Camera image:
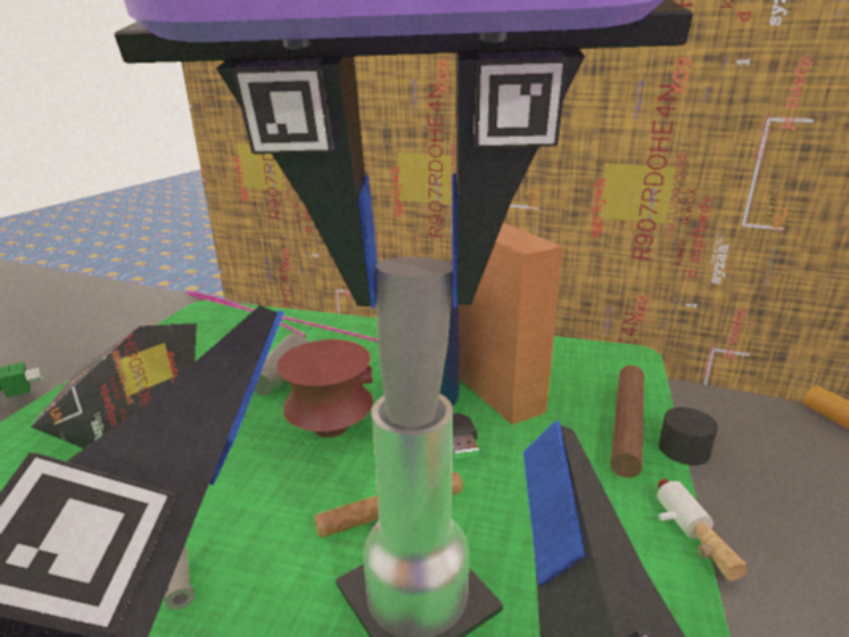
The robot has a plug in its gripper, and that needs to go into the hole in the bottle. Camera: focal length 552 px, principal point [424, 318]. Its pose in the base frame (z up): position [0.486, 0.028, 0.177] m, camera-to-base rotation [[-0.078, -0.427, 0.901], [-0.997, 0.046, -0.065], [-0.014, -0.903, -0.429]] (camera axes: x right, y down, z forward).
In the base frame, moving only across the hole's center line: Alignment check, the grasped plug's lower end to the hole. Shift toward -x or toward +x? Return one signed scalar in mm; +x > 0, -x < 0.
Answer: 2.6
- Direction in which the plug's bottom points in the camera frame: [-0.03, 0.93, 0.36]
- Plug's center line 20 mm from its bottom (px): [412, 351]
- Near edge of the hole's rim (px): [412, 430]
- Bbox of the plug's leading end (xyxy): [386, 400, 435, 426]
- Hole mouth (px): [412, 410]
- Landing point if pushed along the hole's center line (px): [410, 415]
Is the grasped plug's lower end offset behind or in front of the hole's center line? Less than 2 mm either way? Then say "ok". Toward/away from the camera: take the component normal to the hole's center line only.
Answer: In front
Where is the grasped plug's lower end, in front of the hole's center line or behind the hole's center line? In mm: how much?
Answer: 2.6 mm in front
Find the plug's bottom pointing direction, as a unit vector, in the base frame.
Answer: [-0.08, 0.05, -1.00]
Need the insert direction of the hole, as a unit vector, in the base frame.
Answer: [0.00, 0.00, -1.00]
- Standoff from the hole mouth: 0.8 mm
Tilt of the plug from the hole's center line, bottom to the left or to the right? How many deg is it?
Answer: 2.8° left
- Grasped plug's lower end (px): [410, 413]
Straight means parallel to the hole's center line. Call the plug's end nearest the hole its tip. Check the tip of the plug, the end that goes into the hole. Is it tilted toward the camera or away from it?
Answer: Toward the camera
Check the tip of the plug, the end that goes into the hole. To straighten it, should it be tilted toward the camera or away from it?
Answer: Away from it
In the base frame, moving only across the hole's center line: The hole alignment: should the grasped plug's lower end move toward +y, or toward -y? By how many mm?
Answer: 0.5 mm -y
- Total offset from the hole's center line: 2.7 mm
